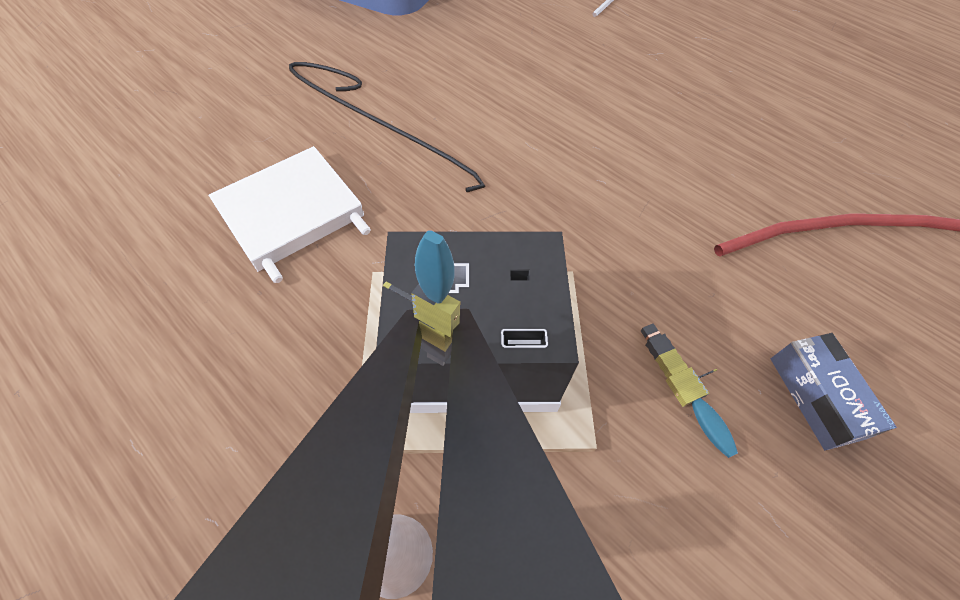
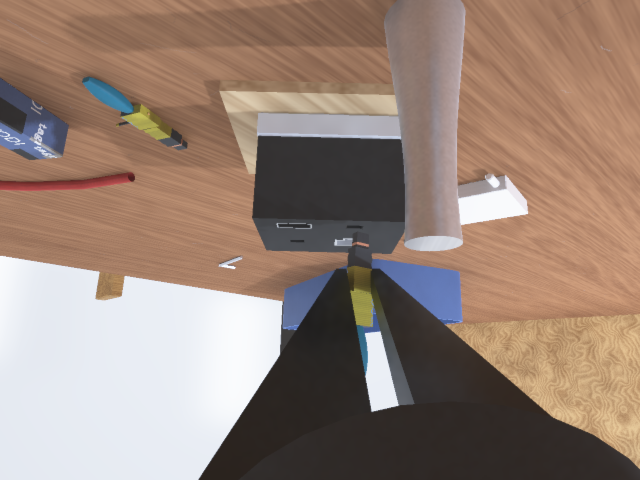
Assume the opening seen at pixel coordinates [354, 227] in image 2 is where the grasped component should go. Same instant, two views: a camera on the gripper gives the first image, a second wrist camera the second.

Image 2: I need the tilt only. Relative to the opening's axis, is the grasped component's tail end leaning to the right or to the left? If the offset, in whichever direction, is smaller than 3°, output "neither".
neither
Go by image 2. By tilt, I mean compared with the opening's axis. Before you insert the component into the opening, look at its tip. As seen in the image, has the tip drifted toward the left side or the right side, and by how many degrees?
The right side, 2 degrees
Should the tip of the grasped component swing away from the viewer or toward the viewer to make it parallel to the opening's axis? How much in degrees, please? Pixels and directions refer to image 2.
toward, 1°
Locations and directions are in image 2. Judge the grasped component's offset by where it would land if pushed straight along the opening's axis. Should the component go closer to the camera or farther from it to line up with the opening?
Farther
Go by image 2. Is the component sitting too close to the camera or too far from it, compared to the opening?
Too close
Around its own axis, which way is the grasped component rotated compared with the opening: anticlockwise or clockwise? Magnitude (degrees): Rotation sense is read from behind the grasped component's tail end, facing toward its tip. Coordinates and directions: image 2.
clockwise, 31°
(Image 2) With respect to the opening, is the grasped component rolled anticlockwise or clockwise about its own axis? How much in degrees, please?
clockwise, 31°
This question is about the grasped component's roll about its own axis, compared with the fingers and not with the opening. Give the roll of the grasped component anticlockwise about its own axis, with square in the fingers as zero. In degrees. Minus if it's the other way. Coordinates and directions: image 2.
-31
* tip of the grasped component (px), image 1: (438, 357)
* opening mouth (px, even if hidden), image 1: (445, 338)
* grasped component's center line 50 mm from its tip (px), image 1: (434, 253)
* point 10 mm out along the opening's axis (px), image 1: (444, 322)
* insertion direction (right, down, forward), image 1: [-0.02, 0.52, 0.86]
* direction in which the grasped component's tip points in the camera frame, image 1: [-0.05, 0.51, 0.86]
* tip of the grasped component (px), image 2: (360, 233)
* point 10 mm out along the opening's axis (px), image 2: (354, 252)
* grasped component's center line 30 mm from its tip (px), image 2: (357, 316)
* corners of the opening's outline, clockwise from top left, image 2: (347, 225), (362, 226), (361, 229), (346, 228)
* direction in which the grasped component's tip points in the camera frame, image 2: [0.06, -0.96, 0.28]
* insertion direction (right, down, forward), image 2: [0.03, -0.96, 0.28]
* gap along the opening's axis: 5.1 mm
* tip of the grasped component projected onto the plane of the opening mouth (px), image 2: (360, 220)
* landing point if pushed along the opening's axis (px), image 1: (438, 364)
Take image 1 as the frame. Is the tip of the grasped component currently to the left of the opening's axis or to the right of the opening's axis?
left
